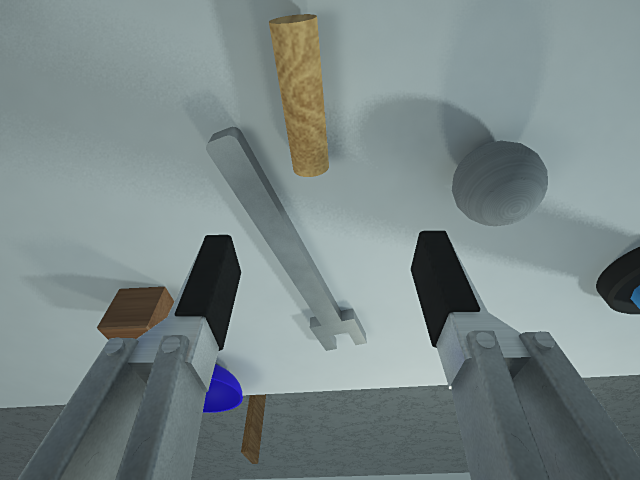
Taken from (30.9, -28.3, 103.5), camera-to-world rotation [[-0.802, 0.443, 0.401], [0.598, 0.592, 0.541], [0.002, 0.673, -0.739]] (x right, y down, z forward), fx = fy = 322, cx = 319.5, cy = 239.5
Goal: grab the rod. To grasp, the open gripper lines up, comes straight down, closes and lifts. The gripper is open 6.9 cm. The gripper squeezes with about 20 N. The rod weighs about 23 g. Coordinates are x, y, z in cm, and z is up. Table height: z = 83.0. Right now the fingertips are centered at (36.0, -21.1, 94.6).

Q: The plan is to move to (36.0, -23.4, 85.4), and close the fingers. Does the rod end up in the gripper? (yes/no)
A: no

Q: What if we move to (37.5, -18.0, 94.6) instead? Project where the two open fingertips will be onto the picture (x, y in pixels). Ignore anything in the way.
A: (263, 307) and (413, 304)

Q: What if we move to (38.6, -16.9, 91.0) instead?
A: (271, 270) and (391, 268)

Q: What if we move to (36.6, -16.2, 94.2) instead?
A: (304, 310) and (445, 308)

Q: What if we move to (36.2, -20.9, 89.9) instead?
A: (255, 192) and (392, 189)
